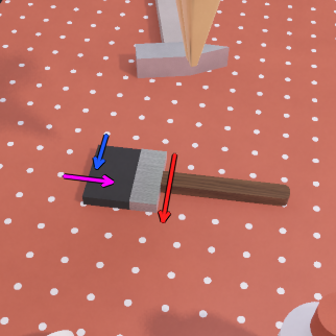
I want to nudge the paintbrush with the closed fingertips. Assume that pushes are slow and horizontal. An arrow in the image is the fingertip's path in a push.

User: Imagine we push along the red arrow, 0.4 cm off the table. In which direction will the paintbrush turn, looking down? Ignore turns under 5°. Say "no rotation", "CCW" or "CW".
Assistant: CW
